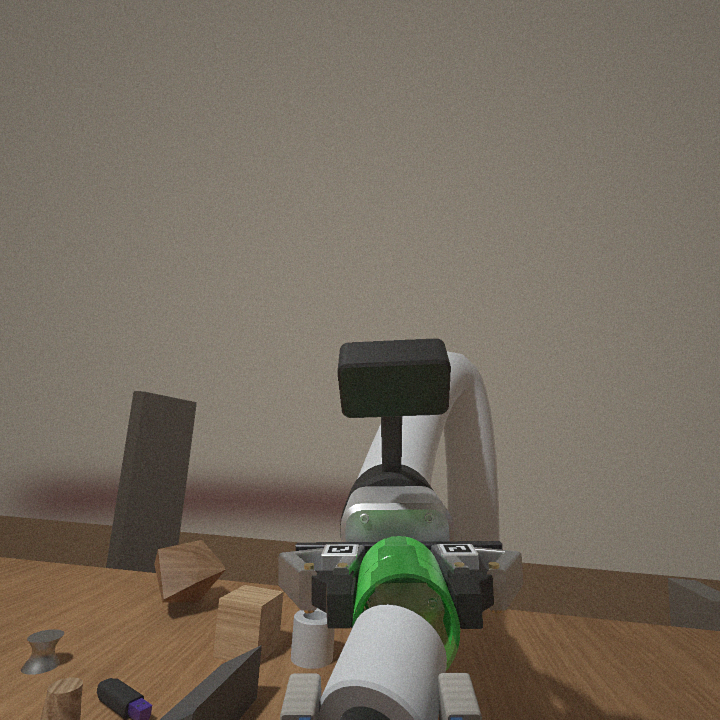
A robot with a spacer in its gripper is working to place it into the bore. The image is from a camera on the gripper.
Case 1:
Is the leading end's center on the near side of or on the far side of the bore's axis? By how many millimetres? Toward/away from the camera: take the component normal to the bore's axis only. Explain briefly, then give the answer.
Leading end at (397, 649), bore at (405, 630)
Gap along the axis ≈ 7.4 mm
Pushed straight in, it lands at (396, 638)
Its miss has a component of 7.8 px to the far side
Scale that way ≈ 2.95 px/mm
Offset = 7.8 / 2.95 = 2.6 mm
Final answer: far side, 2.6 mm
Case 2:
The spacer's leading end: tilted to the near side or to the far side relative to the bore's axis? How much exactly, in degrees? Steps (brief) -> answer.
Leading end at (397, 649)
20 mm back along its center line: (382, 700)
If it were straight, that would be at (400, 684)
The difference has a component of 17.7 px to the far side
At about 3.6 px/mm, that's 17.7 / 3.6 = 4.9 mm
Its tail end leans asin(4.9 / 20) = 14° that way, so its leading end points to the near side
Final answer: near side, 14°
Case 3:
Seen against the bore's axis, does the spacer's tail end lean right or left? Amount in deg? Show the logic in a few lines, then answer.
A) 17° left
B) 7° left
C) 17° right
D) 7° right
Leading end at (397, 649)
20 mm back along its center line: (382, 700)
If it were straight, that would be at (400, 684)
The difference has a component of 19.9 px left
At about 3.32 px/mm, that's 19.9 / 3.32 = 6.0 mm
Its tail end leans asin(6.0 / 20) = 17° that way, so its leading end points right
Final answer: A
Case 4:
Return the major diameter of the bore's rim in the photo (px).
100 px
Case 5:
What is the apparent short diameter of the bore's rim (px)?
93 px
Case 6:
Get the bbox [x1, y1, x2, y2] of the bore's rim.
[359, 581, 452, 680]
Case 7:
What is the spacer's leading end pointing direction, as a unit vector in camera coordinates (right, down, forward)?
[0.32, -0.16, 0.93]
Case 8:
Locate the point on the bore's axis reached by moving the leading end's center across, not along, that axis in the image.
(407, 640)
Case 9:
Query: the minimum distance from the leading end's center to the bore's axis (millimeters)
4.4 mm
